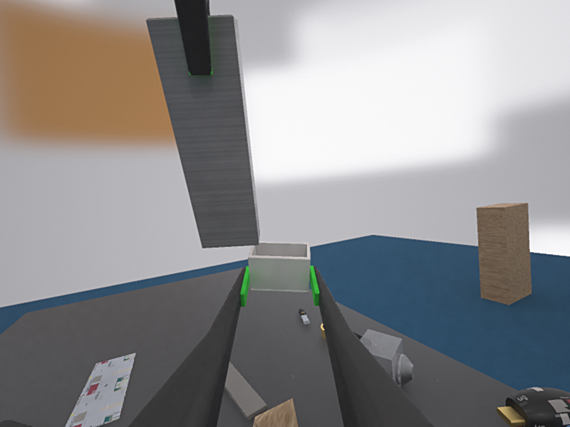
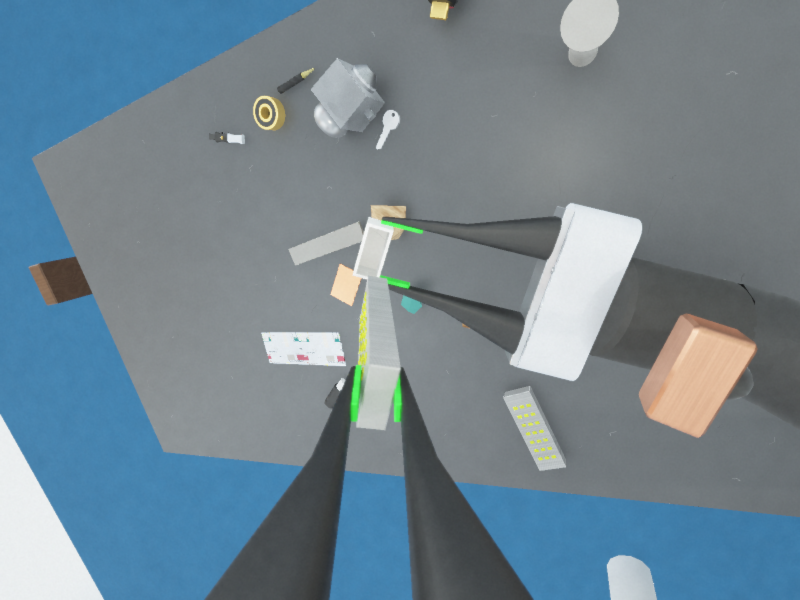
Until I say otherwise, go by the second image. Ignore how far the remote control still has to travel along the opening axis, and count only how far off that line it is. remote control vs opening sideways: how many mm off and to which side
3 mm, right
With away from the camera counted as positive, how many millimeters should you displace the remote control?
-28 mm
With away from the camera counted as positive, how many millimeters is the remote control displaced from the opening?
28 mm
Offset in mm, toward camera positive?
-28 mm
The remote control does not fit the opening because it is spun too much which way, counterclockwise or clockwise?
counterclockwise
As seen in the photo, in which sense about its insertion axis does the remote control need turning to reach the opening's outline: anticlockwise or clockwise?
clockwise
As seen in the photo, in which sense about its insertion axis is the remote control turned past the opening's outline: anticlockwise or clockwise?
anticlockwise
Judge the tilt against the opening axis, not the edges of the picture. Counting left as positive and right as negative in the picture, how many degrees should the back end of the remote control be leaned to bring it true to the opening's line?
3°
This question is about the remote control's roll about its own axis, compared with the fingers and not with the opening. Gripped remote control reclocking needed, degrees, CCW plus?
+9°
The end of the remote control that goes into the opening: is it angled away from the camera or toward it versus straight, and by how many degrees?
Toward the camera, 3°
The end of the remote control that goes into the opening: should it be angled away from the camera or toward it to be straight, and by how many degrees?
Away from the camera, 3°
